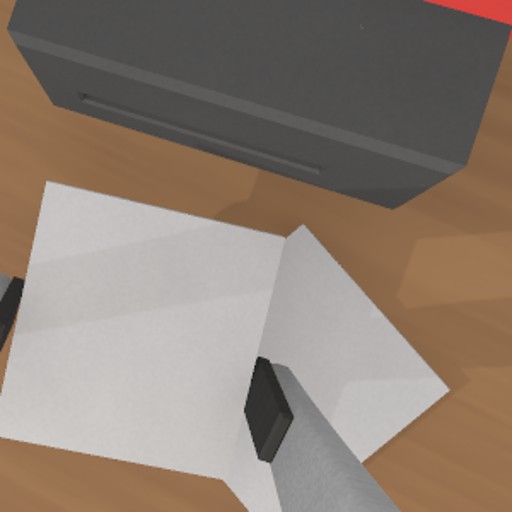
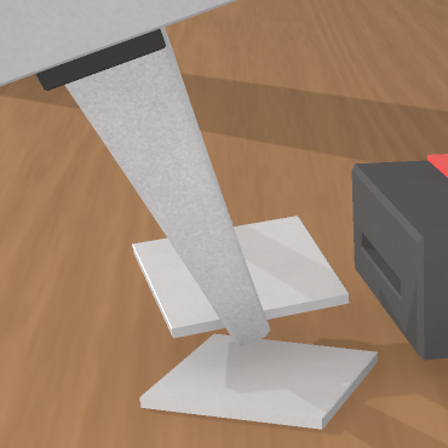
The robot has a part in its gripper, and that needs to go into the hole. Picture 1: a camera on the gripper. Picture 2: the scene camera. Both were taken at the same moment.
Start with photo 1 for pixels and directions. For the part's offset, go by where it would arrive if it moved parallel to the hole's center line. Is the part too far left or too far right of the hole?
left
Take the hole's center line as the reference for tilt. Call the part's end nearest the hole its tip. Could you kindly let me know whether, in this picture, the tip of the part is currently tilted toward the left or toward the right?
The tip is tilted toward the left.
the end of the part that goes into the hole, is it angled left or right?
left
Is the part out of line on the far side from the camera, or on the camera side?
On the camera side, 2.1 mm.
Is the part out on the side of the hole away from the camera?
No
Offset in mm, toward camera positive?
2.1 mm
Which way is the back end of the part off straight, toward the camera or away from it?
Away from the camera, by 4°.
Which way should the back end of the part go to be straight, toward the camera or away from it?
Toward the camera, by 4°.
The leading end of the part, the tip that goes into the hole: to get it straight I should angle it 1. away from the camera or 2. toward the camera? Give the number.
1
